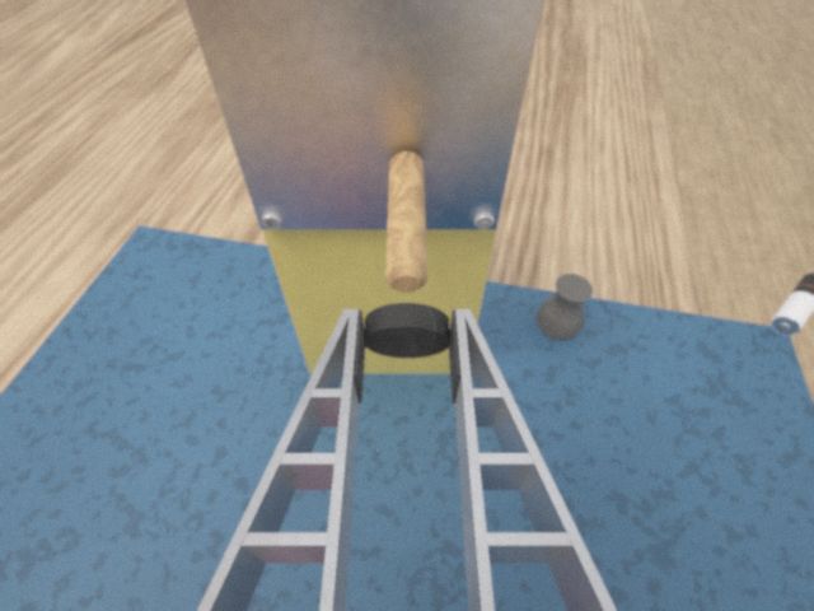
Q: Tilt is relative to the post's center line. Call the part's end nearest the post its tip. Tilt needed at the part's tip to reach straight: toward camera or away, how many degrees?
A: Away, 12.0°
